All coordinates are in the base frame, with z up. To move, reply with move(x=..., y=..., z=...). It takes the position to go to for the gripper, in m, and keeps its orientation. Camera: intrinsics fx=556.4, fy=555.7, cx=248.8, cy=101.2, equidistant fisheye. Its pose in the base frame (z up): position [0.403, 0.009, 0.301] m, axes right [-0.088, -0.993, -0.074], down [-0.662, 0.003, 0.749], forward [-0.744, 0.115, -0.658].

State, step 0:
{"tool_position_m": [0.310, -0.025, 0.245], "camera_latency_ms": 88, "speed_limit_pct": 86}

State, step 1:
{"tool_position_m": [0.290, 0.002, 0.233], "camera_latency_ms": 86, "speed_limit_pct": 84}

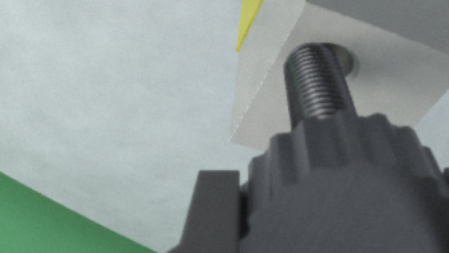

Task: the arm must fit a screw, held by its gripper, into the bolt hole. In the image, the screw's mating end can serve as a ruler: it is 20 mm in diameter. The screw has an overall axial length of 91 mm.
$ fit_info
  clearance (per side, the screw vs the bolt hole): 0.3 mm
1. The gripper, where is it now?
[0.290, 0.002, 0.233]

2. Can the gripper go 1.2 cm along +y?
move(x=0.290, y=0.014, z=0.233)

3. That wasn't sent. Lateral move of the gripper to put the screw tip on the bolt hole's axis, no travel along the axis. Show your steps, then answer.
Now at [0.290, 0.002, 0.233]
Move by [-0.004, -0.005, 0.000]
x: 0.290 - 0.004 = 0.286
y: 0.002 - 0.005 = -0.003
z: 0.233 + 0.000 = 0.233
Answer: move(x=0.286, y=-0.003, z=0.233)
